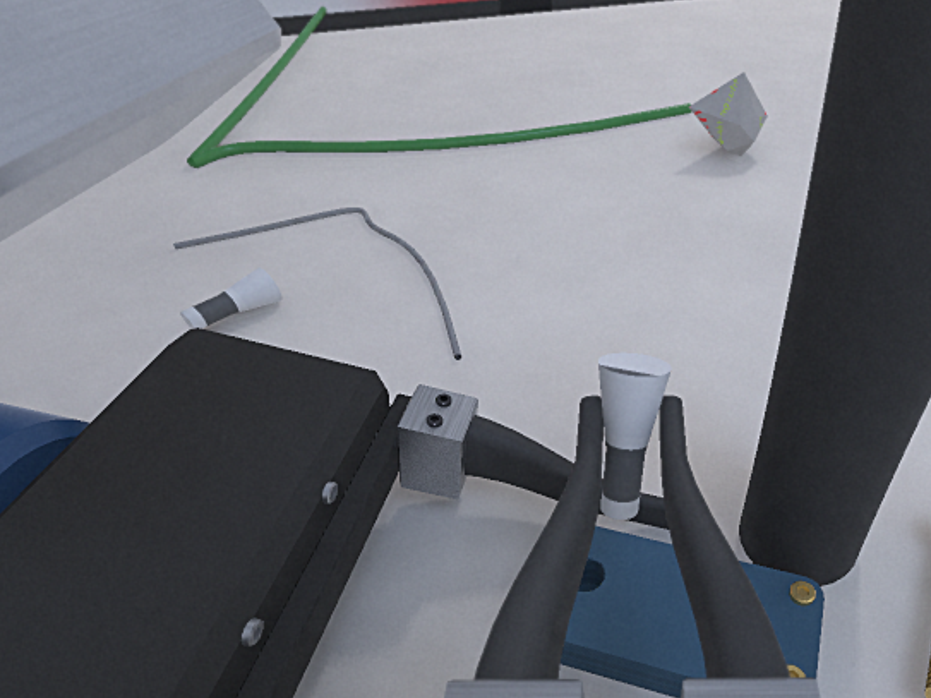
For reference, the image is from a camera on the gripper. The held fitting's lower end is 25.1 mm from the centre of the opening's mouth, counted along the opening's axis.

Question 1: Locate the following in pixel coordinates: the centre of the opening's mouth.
(585, 574)
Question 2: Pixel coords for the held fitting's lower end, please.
(619, 510)
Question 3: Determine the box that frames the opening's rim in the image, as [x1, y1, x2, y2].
[566, 558, 604, 591]
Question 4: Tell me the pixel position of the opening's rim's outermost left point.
(566, 576)
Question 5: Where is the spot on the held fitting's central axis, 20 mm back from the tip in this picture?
(628, 428)
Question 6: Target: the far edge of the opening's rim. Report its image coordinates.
(585, 558)
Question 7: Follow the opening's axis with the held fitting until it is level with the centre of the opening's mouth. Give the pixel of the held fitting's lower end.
(620, 571)
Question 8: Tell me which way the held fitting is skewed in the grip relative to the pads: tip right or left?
Left
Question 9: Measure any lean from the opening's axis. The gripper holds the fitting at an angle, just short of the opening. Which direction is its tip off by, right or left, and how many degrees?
Left, 8 degrees
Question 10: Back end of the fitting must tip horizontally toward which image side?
Left
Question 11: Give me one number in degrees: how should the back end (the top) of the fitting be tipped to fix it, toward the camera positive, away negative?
+20°
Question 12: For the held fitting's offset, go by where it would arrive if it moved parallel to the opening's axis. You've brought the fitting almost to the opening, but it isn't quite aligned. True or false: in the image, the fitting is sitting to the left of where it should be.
False
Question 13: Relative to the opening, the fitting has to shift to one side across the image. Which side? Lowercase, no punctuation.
left
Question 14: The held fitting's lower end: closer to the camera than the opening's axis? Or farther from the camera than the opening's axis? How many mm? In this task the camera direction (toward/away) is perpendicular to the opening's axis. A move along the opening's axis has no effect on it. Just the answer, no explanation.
0.1 mm farther
